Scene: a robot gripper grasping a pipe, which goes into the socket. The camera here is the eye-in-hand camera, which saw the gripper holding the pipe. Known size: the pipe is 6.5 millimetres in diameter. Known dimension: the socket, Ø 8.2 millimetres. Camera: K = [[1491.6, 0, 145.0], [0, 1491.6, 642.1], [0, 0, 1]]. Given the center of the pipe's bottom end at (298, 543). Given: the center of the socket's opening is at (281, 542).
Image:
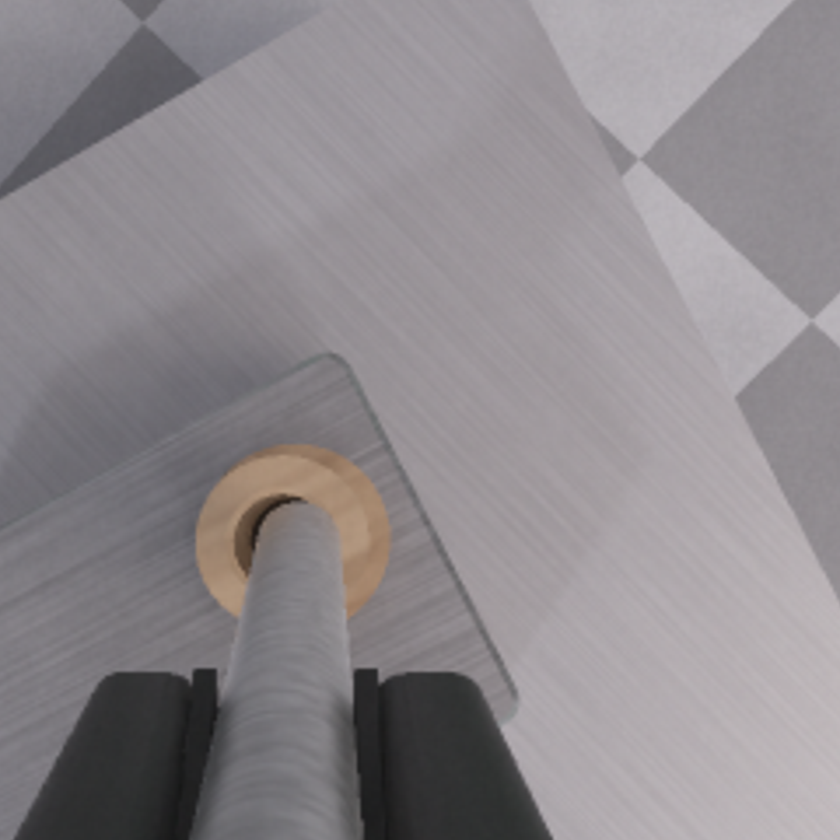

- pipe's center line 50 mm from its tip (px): (284, 742)
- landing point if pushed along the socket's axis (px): (303, 541)
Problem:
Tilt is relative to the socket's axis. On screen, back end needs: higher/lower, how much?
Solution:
Higher, 10°
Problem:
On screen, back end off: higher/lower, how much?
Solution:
Lower, 10°
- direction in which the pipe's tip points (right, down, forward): [0.11, -0.25, 0.96]
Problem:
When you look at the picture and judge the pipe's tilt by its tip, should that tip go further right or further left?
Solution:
The tip should go further right.
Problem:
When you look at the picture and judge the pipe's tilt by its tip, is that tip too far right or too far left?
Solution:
The tip is too far left.
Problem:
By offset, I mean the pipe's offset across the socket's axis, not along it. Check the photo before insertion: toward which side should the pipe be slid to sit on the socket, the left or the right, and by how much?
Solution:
The left, 1.9 mm
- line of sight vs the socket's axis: 3°
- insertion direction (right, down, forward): [0.15, -0.08, 0.99]
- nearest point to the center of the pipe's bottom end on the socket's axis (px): (275, 544)
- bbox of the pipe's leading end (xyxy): [257, 502, 340, 583]
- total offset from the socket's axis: 1.9 mm
